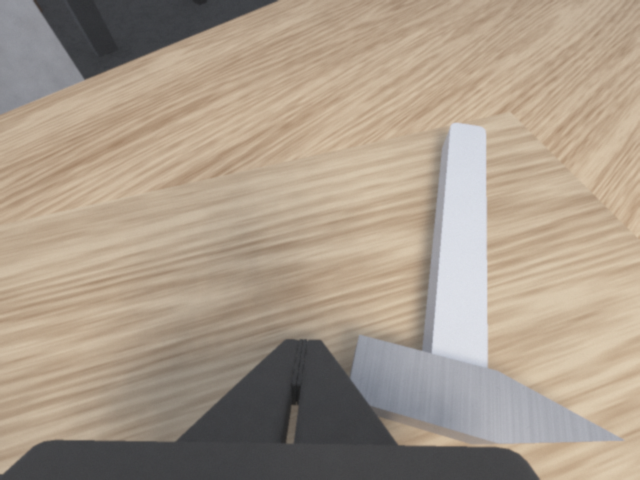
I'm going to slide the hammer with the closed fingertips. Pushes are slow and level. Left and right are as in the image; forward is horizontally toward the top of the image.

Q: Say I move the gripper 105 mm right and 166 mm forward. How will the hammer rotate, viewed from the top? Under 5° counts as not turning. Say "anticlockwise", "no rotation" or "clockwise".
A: no rotation

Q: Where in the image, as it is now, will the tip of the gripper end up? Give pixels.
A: (457, 108)
